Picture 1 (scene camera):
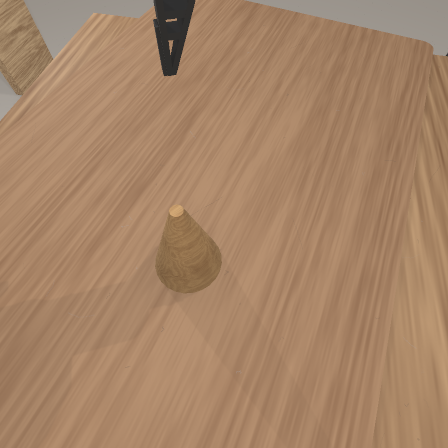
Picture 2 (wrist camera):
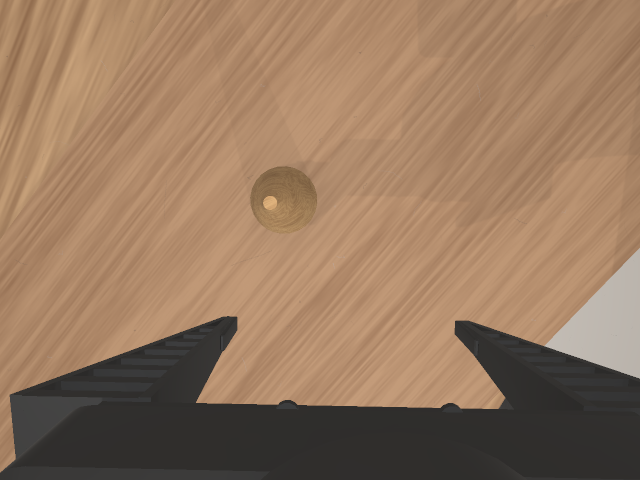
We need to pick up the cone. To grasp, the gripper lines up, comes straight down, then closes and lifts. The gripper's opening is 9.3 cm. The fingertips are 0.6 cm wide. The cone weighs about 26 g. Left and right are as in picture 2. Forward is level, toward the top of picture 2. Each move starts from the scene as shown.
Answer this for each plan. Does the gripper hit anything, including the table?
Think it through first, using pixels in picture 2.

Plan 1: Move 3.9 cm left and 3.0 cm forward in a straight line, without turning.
Path of the gripper's tip: (345, 325) to (253, 255)
Height above the table: 10.6 cm to 10.6 cm
Nothing is in the way.
Answer: No

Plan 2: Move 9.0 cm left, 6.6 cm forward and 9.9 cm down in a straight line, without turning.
Path of the gripper's tip: (345, 325) to (205, 178)
Height above the table: 10.6 cm to 0.7 cm
After 11.6 cm, a finger hits the cone at (301, 203).
Answer: Yes

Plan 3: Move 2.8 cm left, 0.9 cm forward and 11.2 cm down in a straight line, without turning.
Path of the gripper's tip: (345, 325) to (298, 258)
Height above the table: 10.6 cm to -0.6 cm
After 11.0 cm, a finger hits the table at (367, 265).
Answer: Yes
